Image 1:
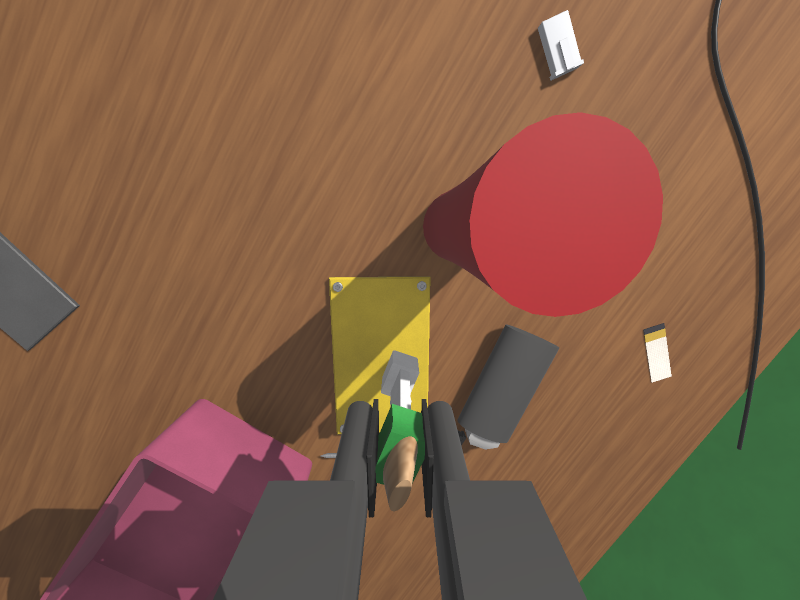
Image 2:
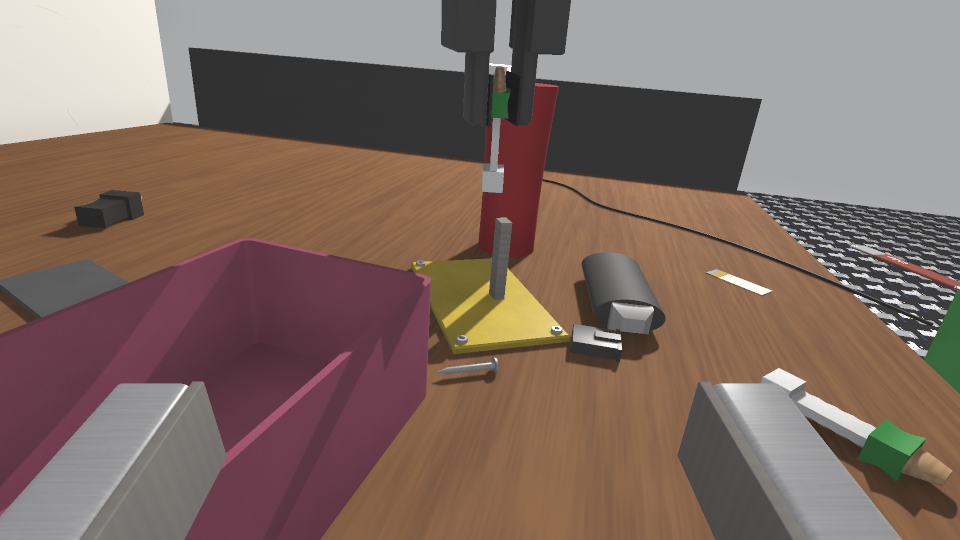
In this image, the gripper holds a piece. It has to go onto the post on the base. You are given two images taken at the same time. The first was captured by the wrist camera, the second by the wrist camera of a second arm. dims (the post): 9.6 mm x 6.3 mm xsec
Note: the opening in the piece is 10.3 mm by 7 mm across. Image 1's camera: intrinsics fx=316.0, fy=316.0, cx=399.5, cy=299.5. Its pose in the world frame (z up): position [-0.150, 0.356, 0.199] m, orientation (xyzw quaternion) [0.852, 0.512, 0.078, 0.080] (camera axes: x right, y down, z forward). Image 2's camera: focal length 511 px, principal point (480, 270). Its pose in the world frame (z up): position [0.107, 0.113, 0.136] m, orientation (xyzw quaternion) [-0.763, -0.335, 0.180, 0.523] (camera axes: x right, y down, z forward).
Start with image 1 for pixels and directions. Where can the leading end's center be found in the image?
(399, 368)
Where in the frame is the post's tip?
(397, 403)
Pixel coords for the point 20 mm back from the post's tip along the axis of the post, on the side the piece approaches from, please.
(399, 427)
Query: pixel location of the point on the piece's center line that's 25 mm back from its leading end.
(399, 400)
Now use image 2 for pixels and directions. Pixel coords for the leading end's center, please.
(492, 188)
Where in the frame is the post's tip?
(504, 220)
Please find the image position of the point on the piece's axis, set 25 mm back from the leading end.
(495, 146)
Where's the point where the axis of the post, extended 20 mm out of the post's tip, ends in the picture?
(507, 185)
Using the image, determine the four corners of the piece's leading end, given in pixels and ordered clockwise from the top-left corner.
(482, 183), (502, 184), (502, 193), (481, 191)
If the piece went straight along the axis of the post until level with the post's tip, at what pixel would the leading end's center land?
(490, 207)
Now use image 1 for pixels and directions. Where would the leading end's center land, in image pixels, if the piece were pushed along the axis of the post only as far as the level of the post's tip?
(398, 357)
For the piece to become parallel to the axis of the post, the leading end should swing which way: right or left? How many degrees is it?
3° left
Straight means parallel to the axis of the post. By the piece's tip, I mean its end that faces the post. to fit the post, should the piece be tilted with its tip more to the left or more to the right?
left
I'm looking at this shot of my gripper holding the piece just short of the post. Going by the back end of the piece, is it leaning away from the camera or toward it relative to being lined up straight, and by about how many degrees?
Away from the camera, 4°
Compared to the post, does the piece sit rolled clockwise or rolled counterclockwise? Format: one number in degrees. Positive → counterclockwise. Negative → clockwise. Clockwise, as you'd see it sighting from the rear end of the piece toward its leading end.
-20
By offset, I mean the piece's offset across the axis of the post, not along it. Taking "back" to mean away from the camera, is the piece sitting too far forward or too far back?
too far forward
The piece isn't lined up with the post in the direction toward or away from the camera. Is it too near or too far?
Too near
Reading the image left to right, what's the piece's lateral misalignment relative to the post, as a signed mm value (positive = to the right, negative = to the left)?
+2.9 mm
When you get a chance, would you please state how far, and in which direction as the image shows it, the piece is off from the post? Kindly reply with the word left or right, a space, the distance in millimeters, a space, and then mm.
right 2.9 mm
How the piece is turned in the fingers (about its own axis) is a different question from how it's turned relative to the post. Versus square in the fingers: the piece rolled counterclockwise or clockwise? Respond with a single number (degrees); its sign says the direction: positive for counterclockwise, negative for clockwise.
-20
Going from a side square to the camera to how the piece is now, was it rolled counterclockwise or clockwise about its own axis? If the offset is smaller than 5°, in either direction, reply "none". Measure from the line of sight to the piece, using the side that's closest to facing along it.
Clockwise
